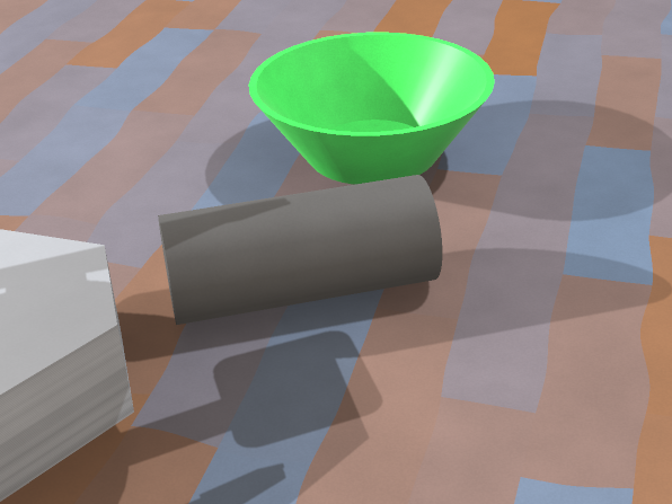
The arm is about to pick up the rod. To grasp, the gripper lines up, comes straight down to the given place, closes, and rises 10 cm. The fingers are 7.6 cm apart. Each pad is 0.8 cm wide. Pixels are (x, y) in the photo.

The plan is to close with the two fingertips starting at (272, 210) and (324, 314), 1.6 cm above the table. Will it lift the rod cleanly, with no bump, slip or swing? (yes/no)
yes
